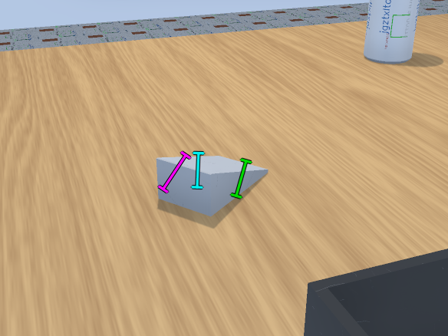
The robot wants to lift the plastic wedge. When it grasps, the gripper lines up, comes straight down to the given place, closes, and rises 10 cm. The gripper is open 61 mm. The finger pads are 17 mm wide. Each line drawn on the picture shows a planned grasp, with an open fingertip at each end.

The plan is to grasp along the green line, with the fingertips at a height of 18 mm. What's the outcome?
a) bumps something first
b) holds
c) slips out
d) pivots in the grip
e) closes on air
c
